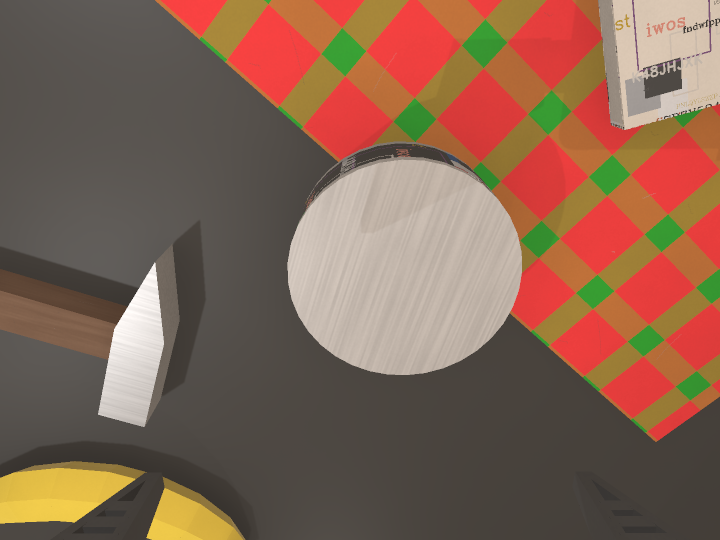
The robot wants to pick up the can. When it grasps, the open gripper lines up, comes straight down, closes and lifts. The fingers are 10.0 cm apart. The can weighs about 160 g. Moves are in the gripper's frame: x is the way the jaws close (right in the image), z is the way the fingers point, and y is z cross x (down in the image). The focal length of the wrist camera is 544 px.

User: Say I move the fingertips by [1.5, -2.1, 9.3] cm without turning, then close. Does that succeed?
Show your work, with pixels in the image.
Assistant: Open fingertips: [275, 259] and [535, 257]
Their height above the table: 2.1 cm
Way in: clear.
The fingers overlap it by 1.4 cm from their tips.
Width at the pads: 8.4 cm
Once gripped, the pads press on it head-on.
Weight: about 160 g
Center of mass: [401, 258], 0.3 cm horizontally from the middle of where it's gripped
The pads can hold that.
Answer: Yes.
